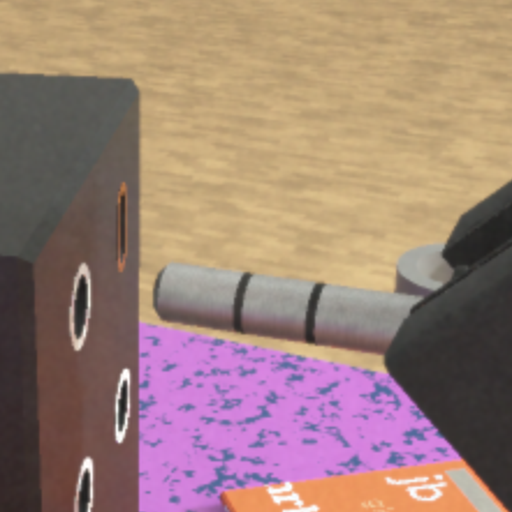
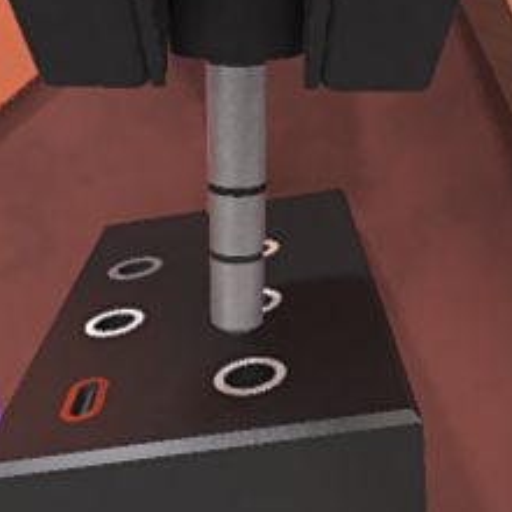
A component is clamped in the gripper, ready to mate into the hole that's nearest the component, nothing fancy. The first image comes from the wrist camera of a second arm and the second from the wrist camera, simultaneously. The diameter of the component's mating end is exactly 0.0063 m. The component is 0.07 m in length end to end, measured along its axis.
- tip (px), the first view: (159,290)
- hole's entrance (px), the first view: (80,307)
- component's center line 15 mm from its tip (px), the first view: (298,311)
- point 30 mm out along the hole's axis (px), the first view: (365,329)
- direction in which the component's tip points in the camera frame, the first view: [-0.91, -0.17, 0.38]
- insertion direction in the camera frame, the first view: [-0.97, -0.09, 0.24]
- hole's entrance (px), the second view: (249,375)
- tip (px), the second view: (237,325)
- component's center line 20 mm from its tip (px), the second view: (236,155)
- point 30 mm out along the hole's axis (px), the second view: (205,138)
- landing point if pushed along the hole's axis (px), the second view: (248,385)
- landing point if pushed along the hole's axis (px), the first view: (80,284)

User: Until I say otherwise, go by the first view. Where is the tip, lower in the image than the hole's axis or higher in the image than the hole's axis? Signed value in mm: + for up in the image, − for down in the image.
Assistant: 2

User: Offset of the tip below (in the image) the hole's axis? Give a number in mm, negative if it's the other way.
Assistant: -2

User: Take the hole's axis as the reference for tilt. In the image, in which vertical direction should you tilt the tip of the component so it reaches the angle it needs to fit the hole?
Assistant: Down

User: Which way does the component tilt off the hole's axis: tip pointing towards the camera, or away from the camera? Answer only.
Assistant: away

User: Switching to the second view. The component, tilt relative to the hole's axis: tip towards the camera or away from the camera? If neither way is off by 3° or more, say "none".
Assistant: none
